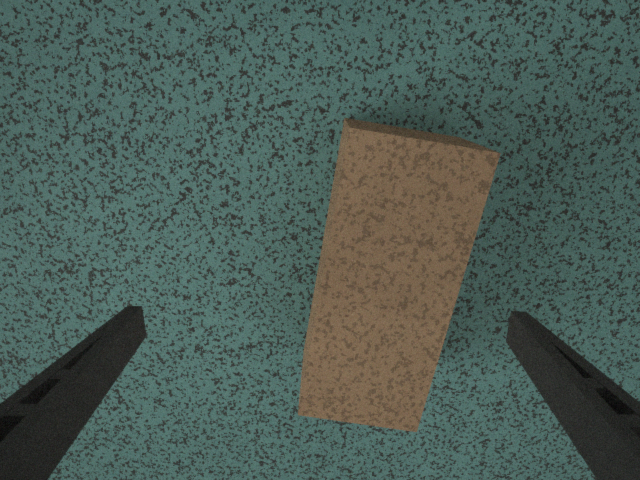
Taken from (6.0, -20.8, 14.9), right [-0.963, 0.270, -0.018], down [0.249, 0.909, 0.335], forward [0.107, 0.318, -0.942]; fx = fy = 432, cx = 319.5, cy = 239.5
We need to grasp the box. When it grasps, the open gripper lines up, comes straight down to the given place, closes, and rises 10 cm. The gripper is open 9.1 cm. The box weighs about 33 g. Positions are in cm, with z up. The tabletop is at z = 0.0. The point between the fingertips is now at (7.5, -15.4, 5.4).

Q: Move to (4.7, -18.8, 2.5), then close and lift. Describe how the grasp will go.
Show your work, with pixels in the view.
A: Open fingertips: (228, 143) and (551, 146)
Their height above the table: 2.5 cm
Way in: clear.
The fingers overlap it by 1.2 cm from their tips.
Width at the pads: 3.9 cm
Once gripped, the pads press on it head-on.
Weight: about 33 g
Center of mass: (380, 273), 4.3 cm horizontally from the middle of where it's gripped
The pads can hold that.
Answer: It's held firmly, and lifts cleanly.

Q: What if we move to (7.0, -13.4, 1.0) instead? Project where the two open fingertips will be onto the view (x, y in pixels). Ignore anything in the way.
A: (229, 303) and (483, 306)

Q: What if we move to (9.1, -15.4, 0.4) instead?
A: (158, 261) and (409, 264)

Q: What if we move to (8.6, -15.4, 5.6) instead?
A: (102, 334) and (467, 340)

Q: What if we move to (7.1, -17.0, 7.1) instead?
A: (100, 293) and (553, 299)

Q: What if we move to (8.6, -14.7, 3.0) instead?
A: (152, 310) and (444, 314)

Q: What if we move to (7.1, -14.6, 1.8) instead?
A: (207, 283) and (480, 287)

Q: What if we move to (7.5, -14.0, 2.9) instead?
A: (193, 318) and (482, 322)
